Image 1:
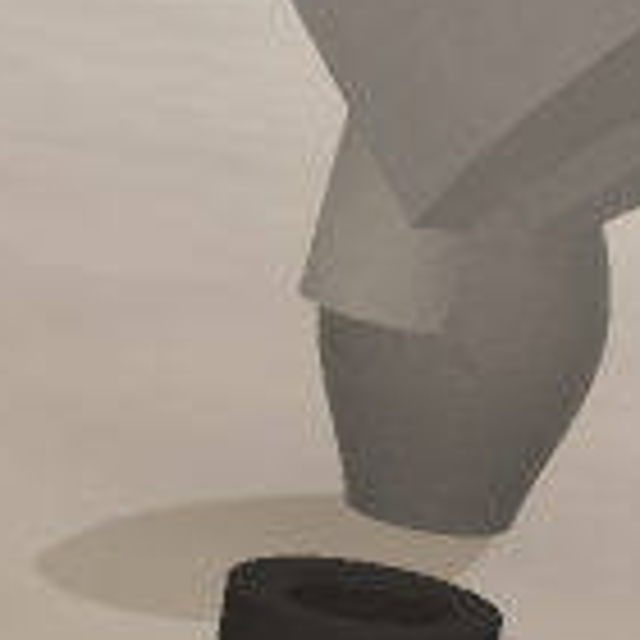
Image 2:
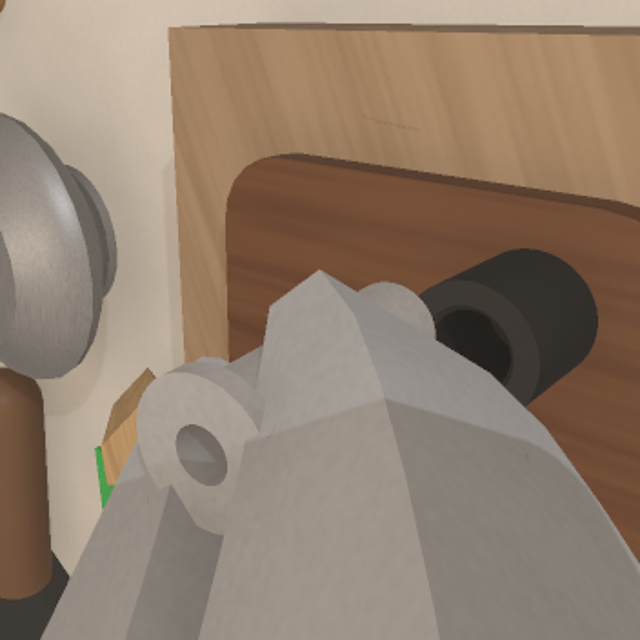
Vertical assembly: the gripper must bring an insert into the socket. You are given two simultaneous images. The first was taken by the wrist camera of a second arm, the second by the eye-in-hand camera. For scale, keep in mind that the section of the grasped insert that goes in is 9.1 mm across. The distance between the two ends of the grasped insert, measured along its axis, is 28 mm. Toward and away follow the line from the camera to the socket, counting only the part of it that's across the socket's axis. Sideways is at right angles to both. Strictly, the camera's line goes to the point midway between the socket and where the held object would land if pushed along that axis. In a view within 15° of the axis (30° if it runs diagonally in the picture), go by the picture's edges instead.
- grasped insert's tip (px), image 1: (369, 310)
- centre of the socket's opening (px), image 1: (364, 597)
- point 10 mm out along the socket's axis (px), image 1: (392, 437)
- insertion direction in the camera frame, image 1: [-0.14, 0.94, 0.31]
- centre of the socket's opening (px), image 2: (466, 352)
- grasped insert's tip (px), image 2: (390, 328)
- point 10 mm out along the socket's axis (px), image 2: (418, 382)
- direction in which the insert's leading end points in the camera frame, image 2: [0.60, -0.30, 0.74]
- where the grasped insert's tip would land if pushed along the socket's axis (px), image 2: (473, 285)
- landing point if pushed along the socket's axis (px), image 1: (328, 558)
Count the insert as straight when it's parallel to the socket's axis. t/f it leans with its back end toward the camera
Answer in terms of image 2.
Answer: true
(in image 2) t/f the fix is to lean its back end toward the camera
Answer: false
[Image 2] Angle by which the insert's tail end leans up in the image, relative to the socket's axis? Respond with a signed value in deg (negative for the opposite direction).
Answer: -4
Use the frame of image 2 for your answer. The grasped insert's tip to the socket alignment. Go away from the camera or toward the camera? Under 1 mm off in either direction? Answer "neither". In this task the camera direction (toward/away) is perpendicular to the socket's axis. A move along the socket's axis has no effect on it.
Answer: away
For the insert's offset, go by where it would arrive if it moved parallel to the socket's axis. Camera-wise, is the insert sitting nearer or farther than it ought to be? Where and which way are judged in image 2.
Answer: nearer
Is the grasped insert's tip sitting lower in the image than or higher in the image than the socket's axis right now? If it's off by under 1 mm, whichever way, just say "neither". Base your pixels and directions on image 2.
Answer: higher
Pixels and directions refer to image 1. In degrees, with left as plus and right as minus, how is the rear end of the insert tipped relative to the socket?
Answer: -6°
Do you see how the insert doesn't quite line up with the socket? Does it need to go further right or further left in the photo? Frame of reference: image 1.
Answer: It needs to go further right.
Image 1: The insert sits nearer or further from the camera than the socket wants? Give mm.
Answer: Further, 8 mm.
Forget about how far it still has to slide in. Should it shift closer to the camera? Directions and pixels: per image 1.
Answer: Yes
